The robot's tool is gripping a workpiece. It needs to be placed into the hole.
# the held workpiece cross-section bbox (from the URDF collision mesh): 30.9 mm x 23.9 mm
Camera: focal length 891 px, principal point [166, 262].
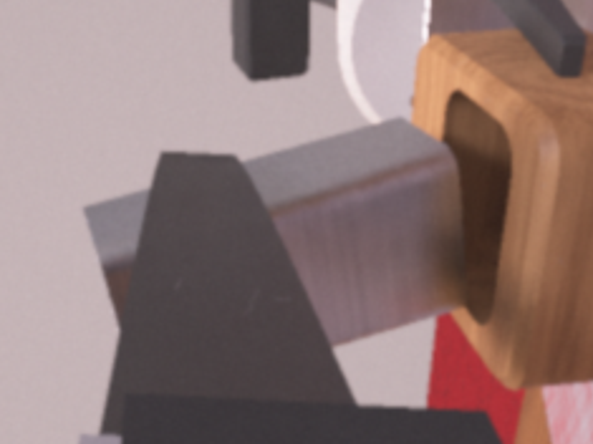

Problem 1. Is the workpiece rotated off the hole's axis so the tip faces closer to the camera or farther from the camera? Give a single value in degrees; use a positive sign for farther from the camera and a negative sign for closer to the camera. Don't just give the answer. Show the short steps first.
If it were straight, the workpiece would be seen about 71° from end-on
It's seen about 69° from end-on
Its back end leans 71 - 69 = 2° closer to the camera, so its tip points farther from the camera
Final answer: +2

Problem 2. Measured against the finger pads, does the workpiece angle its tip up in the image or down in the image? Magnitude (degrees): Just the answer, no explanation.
up, 15°

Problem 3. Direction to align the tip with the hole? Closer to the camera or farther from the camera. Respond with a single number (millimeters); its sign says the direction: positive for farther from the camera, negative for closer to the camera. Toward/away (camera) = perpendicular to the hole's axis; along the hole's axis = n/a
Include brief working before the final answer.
Tip at [430, 211], hole at [467, 206]
Gap along the axis ≈ 4.8 mm
Pushed straight in, it lands at [457, 208]
Its miss has a component of 10.4 px farther from the camera
Scale that way ≈ 2.16 px/mm
Offset = 10.4 / 2.16 = 4.8 mm
Final answer: -4.8

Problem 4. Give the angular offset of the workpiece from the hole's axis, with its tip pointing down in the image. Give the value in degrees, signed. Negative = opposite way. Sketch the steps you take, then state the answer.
Tip at [430, 211]
50 mm back along its center line: [159, 291]
If it were straight, that would be at [148, 234]
The difference has a component of 57.3 px down in the image
At about 5.76 px/mm, that's 57.3 / 5.76 = 9.9 mm
Its back end leans asin(9.9 / 50) = 11° that way, so its tip points up in the image
Final answer: -11

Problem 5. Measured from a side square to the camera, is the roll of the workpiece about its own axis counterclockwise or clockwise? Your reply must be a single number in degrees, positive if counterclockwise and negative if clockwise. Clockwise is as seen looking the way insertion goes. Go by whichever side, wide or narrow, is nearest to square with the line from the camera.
-29

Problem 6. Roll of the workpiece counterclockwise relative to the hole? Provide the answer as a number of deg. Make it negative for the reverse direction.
+2
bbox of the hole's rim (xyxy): [429, 78, 517, 341]
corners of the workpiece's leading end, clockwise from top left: [393, 110], [457, 152], [469, 316], [409, 258]
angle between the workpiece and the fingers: 78°
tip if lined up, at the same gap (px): [440, 208]
